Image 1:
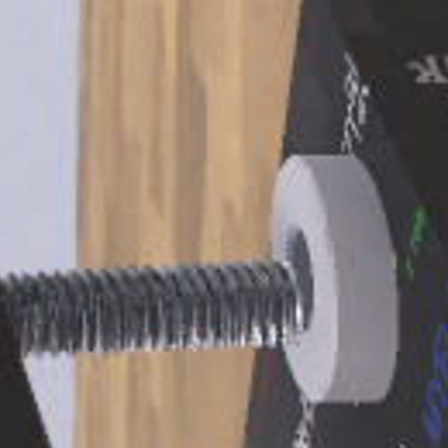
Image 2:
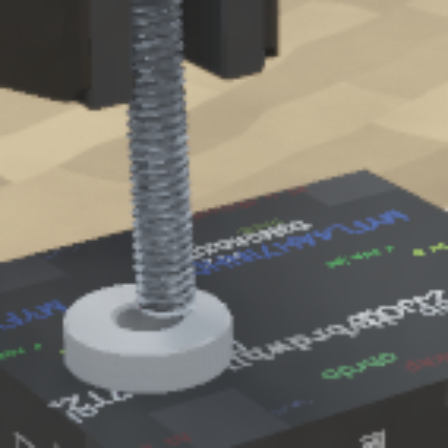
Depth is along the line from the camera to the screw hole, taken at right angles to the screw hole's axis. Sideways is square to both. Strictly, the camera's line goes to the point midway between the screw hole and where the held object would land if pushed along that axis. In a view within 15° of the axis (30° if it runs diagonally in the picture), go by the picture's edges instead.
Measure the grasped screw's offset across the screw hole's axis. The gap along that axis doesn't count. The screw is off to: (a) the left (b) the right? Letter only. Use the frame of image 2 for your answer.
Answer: b
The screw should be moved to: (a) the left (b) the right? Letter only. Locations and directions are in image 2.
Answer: a
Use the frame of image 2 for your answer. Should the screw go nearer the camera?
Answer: Yes
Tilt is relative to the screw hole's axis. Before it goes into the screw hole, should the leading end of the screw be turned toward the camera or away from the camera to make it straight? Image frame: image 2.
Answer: away
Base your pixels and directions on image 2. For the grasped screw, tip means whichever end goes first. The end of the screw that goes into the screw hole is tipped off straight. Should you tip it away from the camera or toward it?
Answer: away
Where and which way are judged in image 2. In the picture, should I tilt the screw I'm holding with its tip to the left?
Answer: Yes
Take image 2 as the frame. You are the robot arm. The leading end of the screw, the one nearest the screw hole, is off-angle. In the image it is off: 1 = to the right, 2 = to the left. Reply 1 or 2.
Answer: 1
